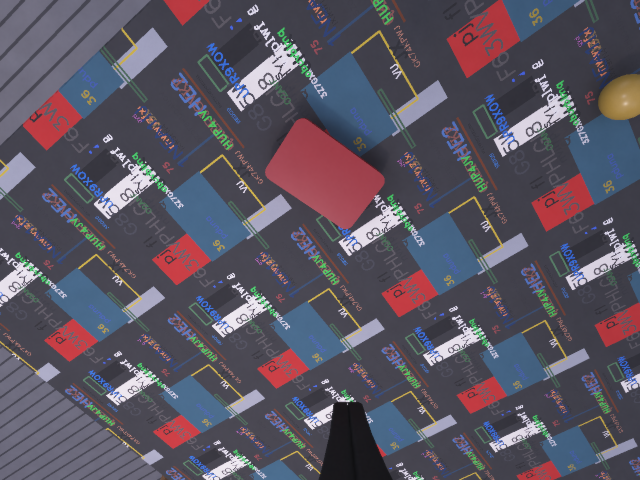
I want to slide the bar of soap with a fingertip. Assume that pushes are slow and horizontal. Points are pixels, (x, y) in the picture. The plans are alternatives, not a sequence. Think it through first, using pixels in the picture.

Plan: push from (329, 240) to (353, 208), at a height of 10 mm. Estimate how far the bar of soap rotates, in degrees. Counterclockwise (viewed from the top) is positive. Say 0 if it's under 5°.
Center of mass: (325, 174)
Looking along the push, its line passes 37 mm right of the center of mass.
Pushing on the right turns it counterclockwise.
Answer: 18

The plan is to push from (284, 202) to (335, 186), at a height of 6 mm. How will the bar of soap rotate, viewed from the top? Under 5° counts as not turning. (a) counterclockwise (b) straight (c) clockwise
Center of mass: (325, 174)
Looking along the push, its line passes 14 mm right of the center of mass.
Pushing on the right turns it counterclockwise.
Answer: a

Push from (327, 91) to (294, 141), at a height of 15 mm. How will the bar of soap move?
Center of mass: (325, 174)
Looking along the push, its line passes 35 mm right of the center of mass.
Pushing on the right turns it counterclockwise.
Answer: It slides, and turns counterclockwise by about 20° (seen from above).

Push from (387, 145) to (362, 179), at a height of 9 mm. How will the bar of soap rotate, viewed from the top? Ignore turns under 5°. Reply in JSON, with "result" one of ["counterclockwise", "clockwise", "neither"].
Center of mass: (325, 174)
Looking along the push, its line passes 28 mm left of the center of mass.
Pushing on the left turns it clockwise.
Answer: {"result": "clockwise"}

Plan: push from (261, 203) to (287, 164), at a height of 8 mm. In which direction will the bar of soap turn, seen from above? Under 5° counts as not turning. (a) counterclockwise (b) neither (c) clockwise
Center of mass: (325, 174)
Looking along the push, its line passes 30 mm left of the center of mass.
Pushing on the left turns it clockwise.
Answer: c
